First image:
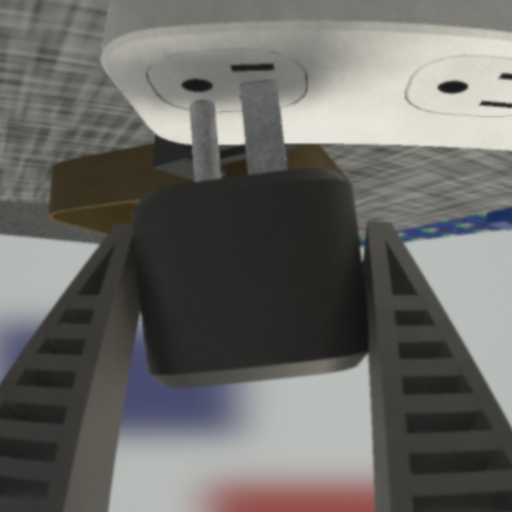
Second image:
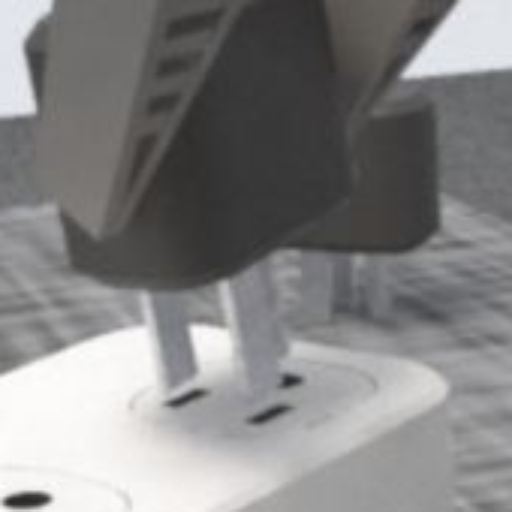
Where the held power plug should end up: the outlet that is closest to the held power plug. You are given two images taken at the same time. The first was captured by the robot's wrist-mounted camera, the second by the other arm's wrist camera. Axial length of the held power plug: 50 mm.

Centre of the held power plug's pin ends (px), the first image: (233, 98)
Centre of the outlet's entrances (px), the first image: (228, 84)
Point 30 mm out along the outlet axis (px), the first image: (222, 242)
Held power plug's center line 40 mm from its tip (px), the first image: (255, 317)
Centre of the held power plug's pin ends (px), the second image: (245, 372)
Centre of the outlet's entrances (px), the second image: (252, 394)
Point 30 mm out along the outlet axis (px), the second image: (235, 159)
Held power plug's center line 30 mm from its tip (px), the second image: (199, 142)
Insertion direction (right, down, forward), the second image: [0.10, 0.98, 0.17]
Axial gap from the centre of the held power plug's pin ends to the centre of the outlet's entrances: 3.1 mm
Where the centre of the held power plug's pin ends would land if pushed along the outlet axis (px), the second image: (247, 396)
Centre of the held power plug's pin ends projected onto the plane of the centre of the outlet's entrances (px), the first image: (234, 83)
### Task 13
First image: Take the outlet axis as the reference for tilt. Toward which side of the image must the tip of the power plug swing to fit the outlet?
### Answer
Right
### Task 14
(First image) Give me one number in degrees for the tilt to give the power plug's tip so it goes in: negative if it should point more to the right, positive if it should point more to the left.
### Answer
-7°
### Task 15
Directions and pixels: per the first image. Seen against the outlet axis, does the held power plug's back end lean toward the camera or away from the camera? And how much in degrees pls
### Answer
Away, 2°
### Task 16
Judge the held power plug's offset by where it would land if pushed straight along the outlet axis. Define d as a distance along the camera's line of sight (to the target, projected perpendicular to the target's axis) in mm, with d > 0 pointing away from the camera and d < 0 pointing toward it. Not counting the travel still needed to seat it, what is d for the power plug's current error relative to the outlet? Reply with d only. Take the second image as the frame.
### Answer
-0.8
